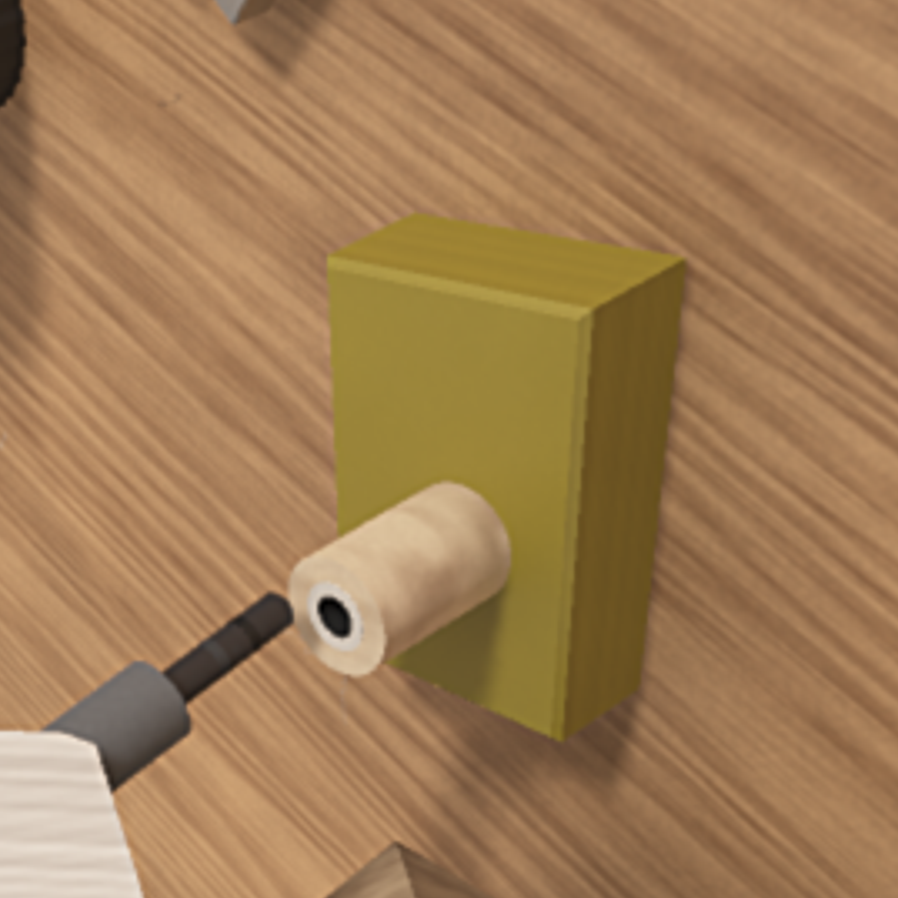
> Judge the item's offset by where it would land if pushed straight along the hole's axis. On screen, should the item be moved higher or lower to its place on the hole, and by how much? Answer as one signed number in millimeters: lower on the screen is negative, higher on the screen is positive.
-3.0 mm

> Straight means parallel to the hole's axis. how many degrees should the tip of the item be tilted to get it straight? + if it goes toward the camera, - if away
-7°

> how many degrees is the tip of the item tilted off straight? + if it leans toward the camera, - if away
+7°

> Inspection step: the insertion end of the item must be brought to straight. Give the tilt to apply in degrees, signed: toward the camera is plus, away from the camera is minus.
-7°

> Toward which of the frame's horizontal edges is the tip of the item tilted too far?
Toward the top edge

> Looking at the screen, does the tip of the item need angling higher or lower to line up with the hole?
Lower

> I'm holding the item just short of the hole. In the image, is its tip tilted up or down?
Up

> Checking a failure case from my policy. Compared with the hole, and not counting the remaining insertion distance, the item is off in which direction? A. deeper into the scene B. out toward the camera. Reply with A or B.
A

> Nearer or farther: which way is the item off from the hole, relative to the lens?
Farther
